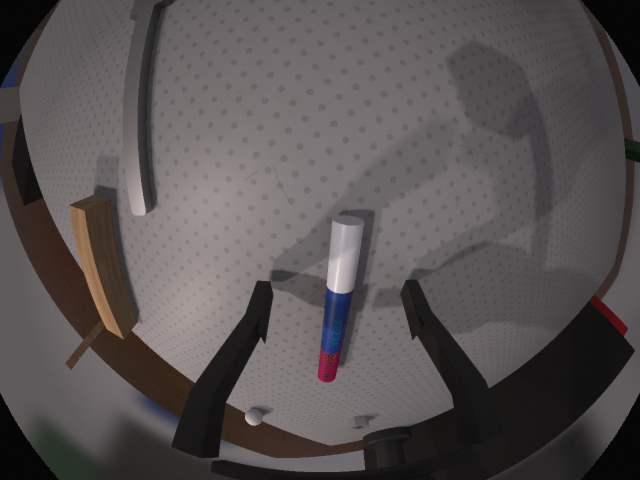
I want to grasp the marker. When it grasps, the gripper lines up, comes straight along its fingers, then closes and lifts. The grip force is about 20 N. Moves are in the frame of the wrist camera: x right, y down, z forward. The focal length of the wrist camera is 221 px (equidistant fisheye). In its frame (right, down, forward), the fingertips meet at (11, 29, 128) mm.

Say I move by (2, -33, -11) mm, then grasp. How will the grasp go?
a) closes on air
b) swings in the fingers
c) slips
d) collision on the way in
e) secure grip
e

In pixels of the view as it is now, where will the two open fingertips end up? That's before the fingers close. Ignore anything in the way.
(269, 232) and (413, 232)

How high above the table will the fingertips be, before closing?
5 mm
